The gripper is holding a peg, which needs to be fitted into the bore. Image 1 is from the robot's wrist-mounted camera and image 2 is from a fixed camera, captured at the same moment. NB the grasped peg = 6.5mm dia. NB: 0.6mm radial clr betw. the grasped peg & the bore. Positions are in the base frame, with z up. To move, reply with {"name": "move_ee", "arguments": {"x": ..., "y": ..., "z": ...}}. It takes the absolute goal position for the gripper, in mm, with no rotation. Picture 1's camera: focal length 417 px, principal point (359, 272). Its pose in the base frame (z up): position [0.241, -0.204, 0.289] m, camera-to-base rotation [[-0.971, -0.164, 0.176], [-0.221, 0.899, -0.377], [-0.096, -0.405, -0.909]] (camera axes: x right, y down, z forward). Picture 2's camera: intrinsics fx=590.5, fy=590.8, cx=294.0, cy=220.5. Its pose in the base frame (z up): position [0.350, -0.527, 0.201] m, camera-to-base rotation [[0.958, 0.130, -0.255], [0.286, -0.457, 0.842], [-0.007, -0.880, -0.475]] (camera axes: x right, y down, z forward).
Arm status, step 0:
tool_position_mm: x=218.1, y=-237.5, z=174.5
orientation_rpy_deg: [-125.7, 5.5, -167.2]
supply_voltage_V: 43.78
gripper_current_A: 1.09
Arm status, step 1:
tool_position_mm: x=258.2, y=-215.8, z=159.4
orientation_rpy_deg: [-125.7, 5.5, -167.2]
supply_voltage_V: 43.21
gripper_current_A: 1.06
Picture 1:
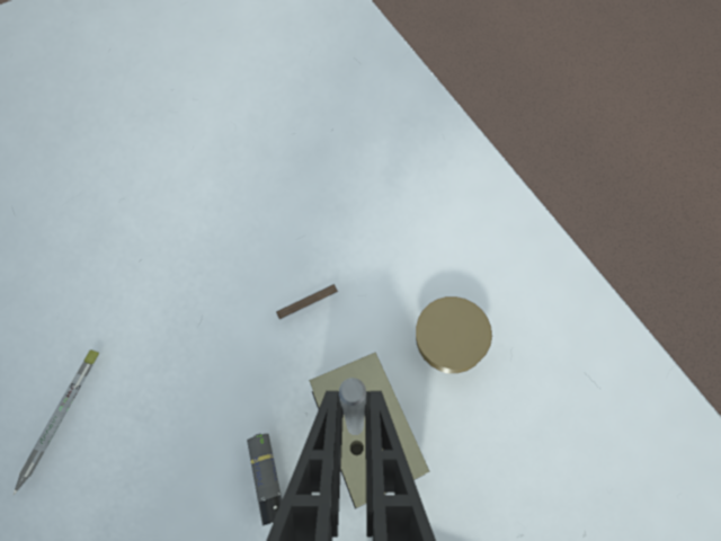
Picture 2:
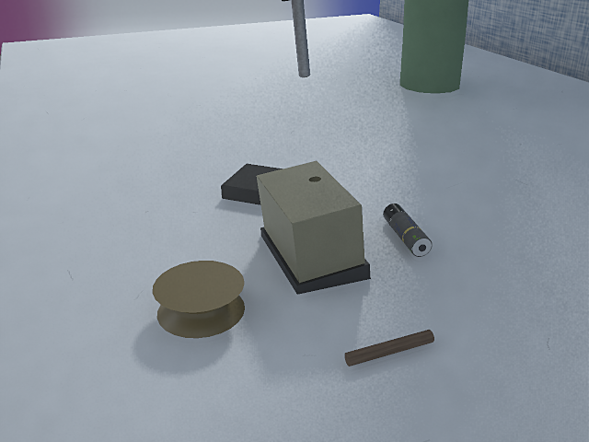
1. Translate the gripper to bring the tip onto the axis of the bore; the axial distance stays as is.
{"name": "move_ee", "arguments": {"x": 257.2, "y": -212.4, "z": 159.5}}
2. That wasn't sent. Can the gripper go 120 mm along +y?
{"name": "move_ee", "arguments": {"x": 258.2, "y": -95.8, "z": 159.4}}
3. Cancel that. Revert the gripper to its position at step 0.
{"name": "move_ee", "arguments": {"x": 218.1, "y": -237.5, "z": 174.5}}
